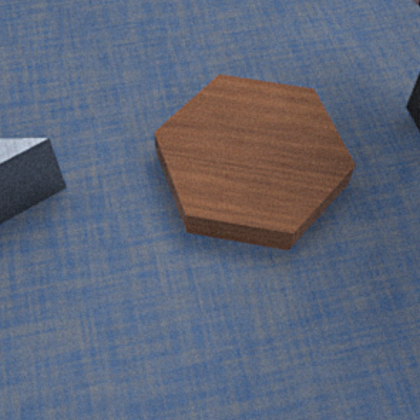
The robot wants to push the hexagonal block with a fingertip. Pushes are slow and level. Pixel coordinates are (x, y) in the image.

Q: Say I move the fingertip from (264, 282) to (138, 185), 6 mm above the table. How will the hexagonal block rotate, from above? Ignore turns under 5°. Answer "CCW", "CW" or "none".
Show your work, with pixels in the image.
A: In the image, it goes mostly left.
The center of mass is at (252, 158).
The push's line passes below the center of mass.
Pushing left, below the center of mass, turns it clockwise.
Answer: CW
